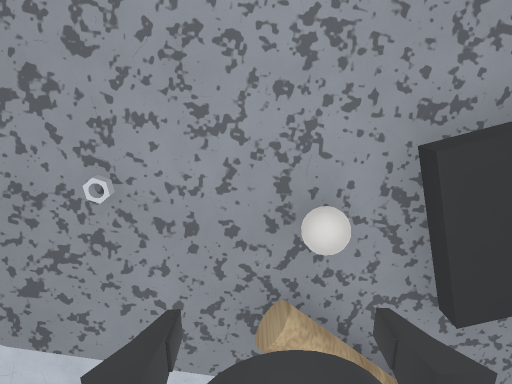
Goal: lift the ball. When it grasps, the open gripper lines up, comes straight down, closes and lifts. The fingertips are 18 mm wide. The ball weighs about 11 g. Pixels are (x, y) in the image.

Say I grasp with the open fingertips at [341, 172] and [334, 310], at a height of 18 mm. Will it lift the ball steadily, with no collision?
Yes.
